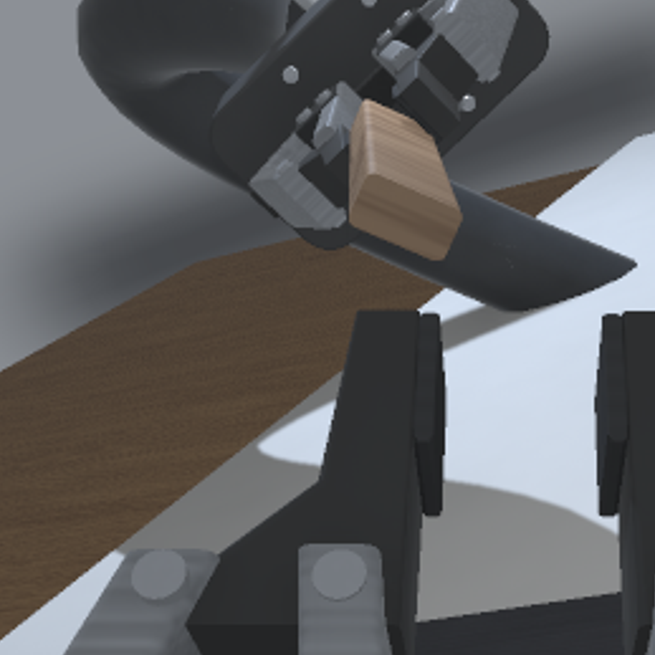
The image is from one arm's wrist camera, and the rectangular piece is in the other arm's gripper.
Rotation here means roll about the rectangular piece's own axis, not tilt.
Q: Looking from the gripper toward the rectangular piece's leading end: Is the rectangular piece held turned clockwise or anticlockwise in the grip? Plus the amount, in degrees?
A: 22 degrees clockwise
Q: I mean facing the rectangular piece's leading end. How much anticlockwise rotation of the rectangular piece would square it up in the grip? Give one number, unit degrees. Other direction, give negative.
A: -22
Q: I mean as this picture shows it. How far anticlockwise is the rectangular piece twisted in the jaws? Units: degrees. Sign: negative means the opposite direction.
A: +22
